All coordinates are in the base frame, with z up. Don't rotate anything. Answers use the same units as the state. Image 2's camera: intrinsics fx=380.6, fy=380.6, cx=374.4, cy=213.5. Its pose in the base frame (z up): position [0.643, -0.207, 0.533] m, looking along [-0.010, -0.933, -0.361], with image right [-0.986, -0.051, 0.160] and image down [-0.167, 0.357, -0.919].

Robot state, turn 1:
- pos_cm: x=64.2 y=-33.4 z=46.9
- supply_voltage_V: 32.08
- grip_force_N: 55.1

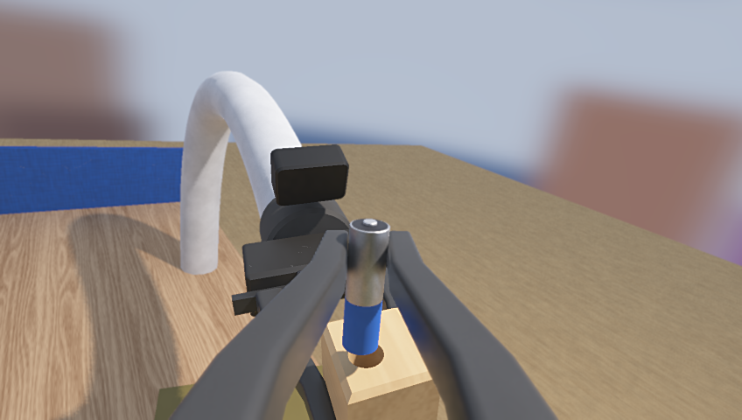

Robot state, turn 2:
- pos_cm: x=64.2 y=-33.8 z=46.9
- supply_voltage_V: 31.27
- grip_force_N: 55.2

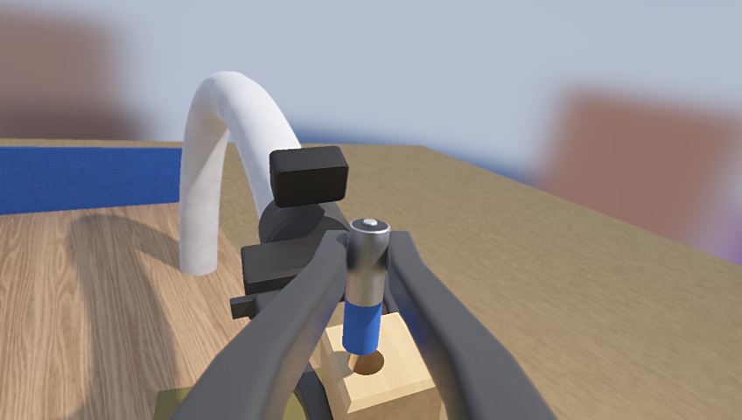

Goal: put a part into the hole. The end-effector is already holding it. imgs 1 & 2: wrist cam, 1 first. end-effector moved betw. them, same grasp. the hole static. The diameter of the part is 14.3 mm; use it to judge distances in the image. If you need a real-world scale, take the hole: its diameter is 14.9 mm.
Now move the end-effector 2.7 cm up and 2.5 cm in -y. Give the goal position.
x=64.2 y=-36.3 z=49.6
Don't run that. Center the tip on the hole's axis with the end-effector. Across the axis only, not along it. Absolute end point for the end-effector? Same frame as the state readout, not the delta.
x=64.0 y=-33.8 z=46.9
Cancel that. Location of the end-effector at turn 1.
x=64.2 y=-33.4 z=46.9
